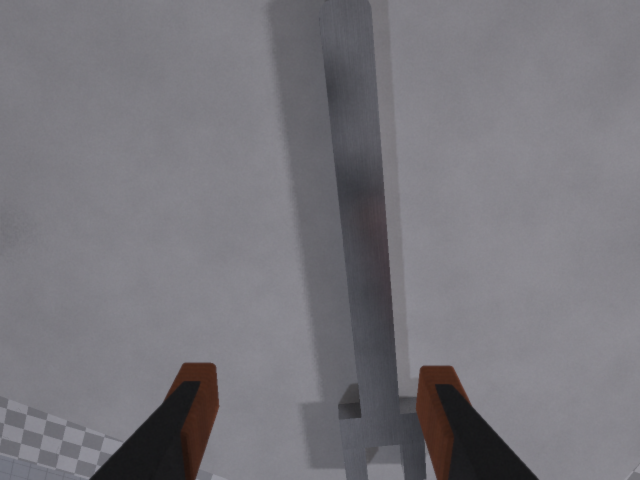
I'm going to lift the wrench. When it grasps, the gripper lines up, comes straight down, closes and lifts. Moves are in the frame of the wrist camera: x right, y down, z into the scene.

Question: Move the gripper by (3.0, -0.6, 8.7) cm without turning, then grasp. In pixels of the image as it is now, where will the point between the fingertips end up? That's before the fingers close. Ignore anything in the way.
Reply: (377, 316)

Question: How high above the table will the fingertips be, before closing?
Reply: 1.9 cm

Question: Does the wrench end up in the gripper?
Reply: No.

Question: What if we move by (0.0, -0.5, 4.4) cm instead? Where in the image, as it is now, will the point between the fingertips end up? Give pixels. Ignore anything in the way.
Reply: (318, 336)

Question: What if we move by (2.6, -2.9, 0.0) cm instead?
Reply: (402, 290)

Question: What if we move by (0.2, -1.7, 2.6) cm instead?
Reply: (324, 316)

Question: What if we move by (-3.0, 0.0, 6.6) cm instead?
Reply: (253, 336)
